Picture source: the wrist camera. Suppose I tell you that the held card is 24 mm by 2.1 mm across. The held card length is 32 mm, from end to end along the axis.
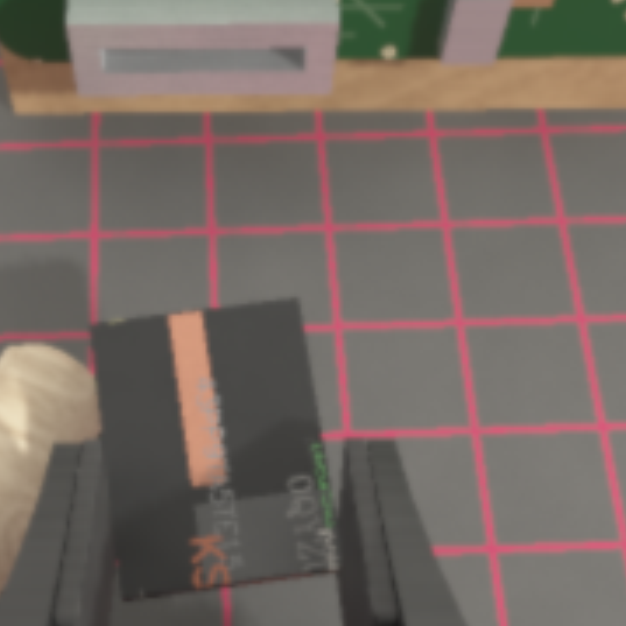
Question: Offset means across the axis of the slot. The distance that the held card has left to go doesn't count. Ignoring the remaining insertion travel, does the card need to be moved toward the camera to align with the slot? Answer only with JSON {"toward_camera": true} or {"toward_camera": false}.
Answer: {"toward_camera": true}
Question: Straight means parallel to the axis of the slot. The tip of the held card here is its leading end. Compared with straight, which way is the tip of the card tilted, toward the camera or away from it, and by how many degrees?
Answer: Toward the camera, 8°
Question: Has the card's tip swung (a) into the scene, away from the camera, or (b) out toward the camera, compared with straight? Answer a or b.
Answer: b
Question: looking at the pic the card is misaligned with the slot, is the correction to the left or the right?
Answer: to the right
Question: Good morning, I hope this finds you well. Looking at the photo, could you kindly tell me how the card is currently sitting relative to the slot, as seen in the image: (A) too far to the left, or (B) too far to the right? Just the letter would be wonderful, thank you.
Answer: A
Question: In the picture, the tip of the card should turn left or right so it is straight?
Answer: right
